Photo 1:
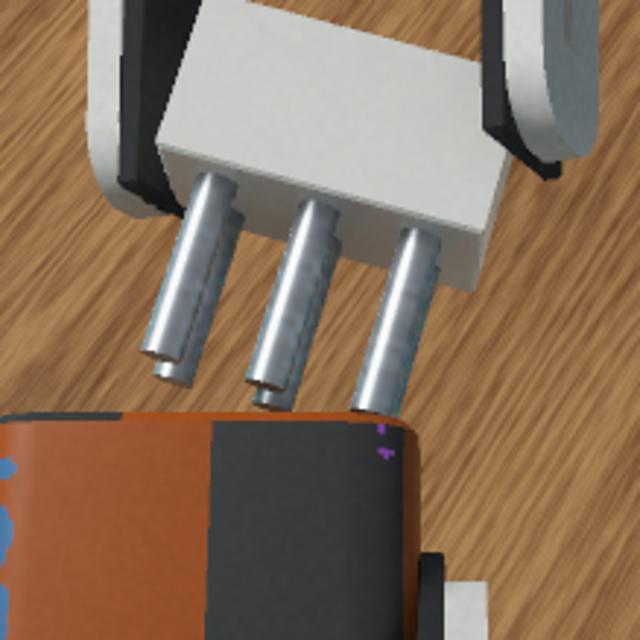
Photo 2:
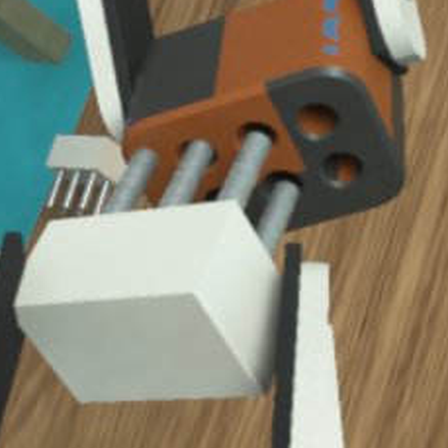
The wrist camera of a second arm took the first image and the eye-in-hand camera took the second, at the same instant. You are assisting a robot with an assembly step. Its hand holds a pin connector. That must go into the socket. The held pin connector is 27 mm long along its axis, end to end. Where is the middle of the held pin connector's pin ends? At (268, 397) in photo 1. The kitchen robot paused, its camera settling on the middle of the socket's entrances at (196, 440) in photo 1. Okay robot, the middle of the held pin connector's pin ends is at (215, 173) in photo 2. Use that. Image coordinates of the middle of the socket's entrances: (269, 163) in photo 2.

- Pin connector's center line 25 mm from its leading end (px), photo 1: (360, 97)
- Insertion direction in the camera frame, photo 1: [0.00, 0.96, -0.28]
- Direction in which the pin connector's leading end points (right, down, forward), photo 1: [-0.26, 0.92, -0.28]
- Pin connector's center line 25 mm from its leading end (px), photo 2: (139, 335)
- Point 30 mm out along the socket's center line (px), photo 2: (251, 347)
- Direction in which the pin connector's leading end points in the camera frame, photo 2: [0.27, -0.65, 0.71]
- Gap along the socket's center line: 2.7 mm
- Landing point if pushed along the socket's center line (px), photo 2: (217, 159)
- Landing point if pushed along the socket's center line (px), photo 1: (267, 433)

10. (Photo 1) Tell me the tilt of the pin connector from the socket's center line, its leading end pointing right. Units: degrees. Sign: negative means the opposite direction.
-15

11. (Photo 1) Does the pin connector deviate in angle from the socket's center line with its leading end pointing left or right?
Left

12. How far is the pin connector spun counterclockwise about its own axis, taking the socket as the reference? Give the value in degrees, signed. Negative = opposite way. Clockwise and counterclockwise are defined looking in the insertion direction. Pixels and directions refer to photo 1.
2

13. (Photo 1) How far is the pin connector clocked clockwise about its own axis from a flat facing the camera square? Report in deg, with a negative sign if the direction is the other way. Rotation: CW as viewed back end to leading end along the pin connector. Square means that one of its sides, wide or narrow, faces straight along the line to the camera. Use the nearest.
7

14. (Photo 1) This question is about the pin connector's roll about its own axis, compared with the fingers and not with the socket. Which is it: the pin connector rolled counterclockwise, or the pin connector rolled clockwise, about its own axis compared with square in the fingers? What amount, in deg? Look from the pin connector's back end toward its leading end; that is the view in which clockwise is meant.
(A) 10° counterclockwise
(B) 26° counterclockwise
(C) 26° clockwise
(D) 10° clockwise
B

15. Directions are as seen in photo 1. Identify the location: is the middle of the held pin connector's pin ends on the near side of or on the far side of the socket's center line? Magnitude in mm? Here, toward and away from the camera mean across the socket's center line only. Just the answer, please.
Near side, 3.4 mm

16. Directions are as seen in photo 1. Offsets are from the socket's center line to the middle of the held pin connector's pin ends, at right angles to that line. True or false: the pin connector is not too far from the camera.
True
